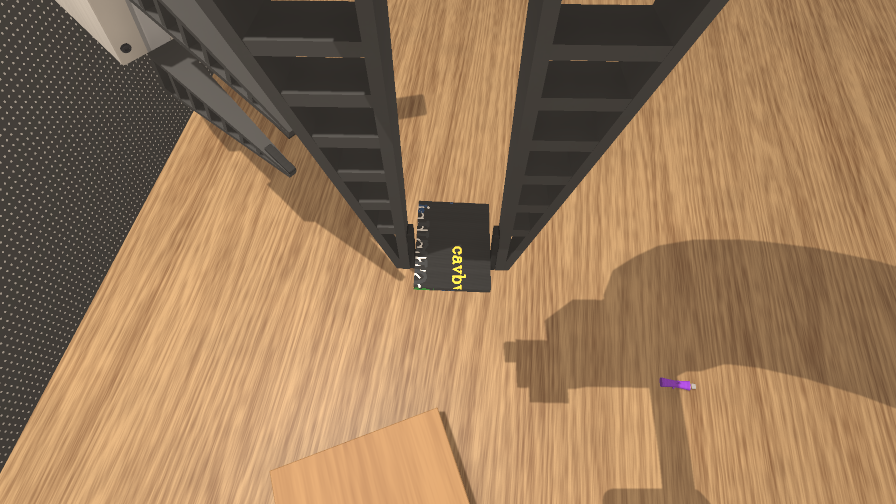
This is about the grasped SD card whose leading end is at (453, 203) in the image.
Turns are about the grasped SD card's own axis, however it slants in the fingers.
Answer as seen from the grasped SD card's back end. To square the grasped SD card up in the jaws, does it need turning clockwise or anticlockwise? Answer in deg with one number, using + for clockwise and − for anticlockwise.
-3
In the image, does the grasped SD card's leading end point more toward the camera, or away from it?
away
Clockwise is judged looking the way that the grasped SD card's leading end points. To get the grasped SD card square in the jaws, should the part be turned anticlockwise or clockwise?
anticlockwise
